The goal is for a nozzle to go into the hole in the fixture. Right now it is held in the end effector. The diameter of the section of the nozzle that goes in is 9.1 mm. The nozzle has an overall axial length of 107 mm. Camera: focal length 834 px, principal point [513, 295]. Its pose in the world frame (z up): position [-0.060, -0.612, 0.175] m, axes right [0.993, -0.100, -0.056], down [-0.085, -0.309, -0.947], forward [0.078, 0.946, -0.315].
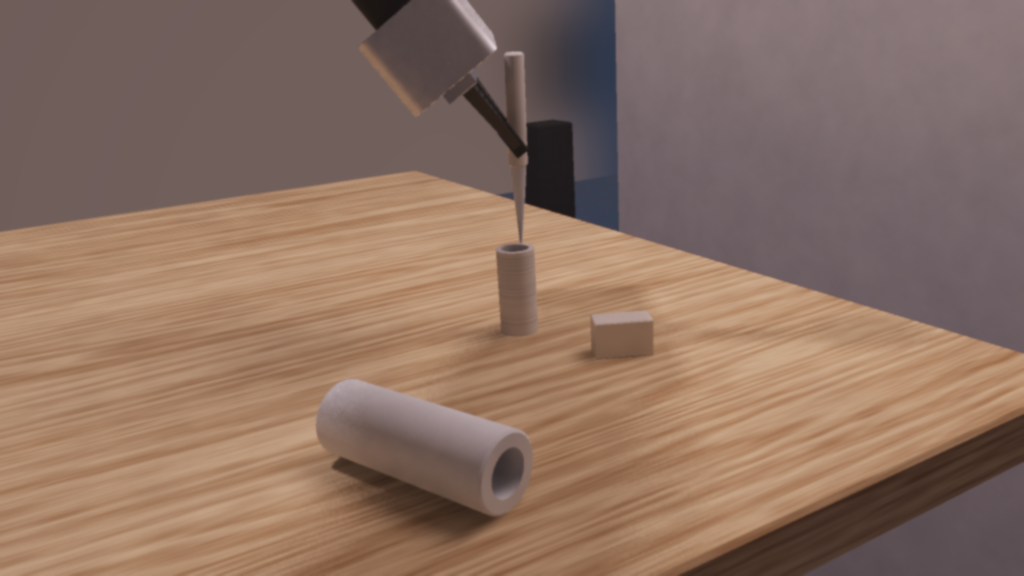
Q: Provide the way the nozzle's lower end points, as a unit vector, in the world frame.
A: [-0.01, 0.03, -1.00]
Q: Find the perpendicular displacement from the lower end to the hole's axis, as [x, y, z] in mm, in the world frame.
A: [-4.7, -10.3, 0.0]
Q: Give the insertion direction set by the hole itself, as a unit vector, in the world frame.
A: [0.00, 0.00, -1.00]
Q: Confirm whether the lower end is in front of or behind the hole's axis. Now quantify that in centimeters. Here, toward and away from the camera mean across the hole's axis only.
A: Behind, 1.07 cm
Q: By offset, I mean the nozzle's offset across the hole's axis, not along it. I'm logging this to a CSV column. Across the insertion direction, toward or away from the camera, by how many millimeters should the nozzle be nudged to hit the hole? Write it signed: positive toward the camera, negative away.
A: 10.7
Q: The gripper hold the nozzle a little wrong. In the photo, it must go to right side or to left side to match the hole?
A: Left side
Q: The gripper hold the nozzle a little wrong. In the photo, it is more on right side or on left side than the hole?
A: Right side
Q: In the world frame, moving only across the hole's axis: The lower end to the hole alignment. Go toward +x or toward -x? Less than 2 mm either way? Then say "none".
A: -x
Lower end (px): [521, 242]
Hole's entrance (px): [514, 248]
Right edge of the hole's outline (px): [529, 247]
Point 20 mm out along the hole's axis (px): [513, 213]
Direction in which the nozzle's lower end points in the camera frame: [0.04, 0.94, 0.35]
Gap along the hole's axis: 0.02 cm
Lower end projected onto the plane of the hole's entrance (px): [521, 243]
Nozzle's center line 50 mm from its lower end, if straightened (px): [516, 157]
